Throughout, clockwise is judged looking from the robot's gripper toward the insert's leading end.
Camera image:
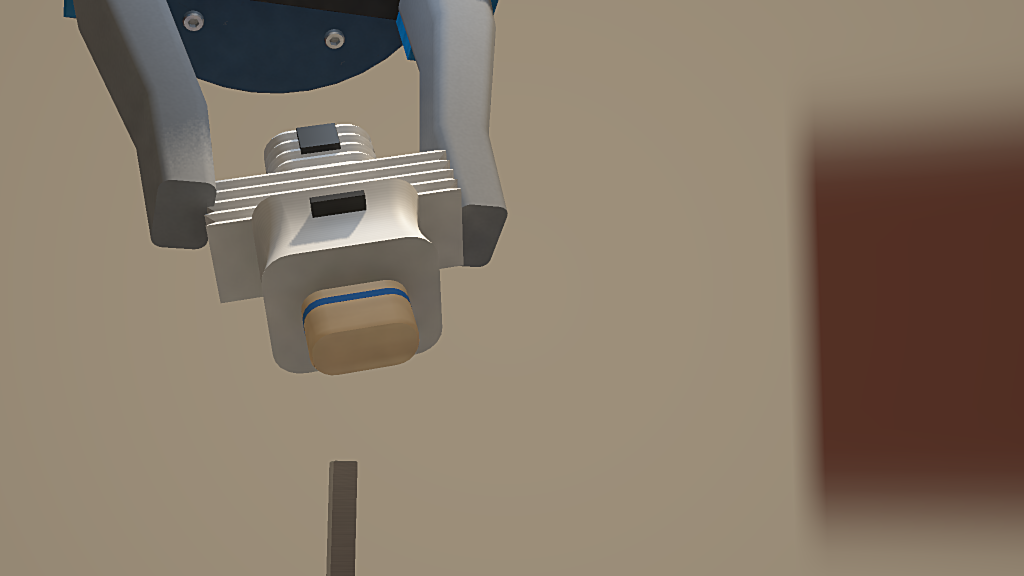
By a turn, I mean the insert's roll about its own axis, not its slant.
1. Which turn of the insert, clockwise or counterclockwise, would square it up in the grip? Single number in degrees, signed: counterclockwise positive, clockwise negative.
16
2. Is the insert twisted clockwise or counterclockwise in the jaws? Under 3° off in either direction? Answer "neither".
clockwise
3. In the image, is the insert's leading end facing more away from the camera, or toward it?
toward
